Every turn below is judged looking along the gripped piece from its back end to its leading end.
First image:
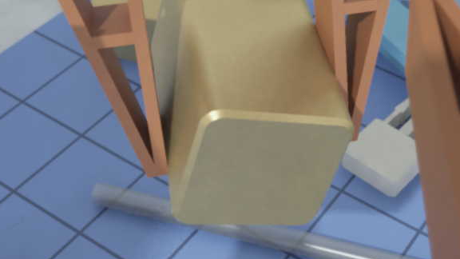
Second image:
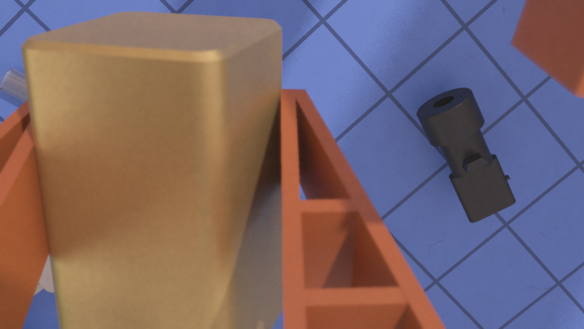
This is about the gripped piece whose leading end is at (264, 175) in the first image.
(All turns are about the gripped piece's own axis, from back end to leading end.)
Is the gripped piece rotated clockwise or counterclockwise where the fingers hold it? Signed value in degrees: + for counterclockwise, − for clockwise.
+17.6
